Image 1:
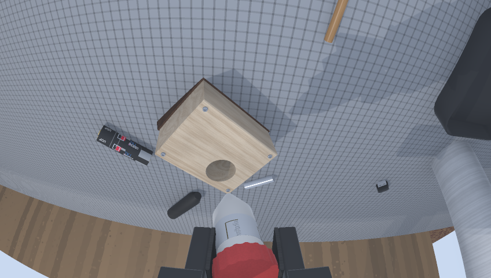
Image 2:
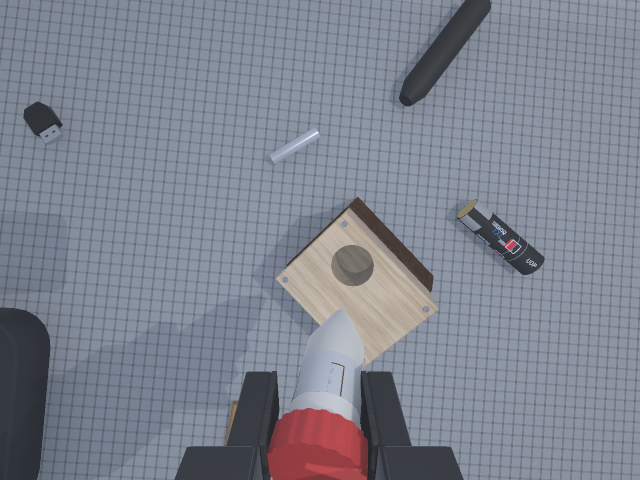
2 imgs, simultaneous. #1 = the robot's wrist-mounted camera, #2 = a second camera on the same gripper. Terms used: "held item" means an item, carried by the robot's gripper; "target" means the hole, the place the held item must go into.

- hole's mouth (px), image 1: [220, 171]
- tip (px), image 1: [228, 196]
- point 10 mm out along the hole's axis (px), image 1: [221, 178]
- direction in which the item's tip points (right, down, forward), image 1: [-0.17, -0.31, 0.94]
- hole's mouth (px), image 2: [352, 265]
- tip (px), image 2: [341, 314]
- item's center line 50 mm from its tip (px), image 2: [327, 397]
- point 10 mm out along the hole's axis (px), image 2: [351, 269]
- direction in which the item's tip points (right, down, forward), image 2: [0.17, -0.45, 0.88]
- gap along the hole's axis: 44.1 mm
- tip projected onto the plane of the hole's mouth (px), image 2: [347, 288]
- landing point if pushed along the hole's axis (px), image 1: [222, 158]

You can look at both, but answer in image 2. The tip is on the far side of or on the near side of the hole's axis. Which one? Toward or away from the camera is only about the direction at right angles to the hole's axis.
far side

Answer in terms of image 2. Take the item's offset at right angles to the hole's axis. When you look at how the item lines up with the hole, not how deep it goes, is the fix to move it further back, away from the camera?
No

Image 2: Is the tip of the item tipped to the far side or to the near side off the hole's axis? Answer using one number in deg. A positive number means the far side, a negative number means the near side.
-17

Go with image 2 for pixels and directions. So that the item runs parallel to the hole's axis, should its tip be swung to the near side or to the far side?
far side

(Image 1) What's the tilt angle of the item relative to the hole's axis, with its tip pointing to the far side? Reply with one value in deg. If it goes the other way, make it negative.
17

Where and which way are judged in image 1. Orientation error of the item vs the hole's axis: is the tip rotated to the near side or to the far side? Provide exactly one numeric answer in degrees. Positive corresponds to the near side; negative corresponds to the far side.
-17
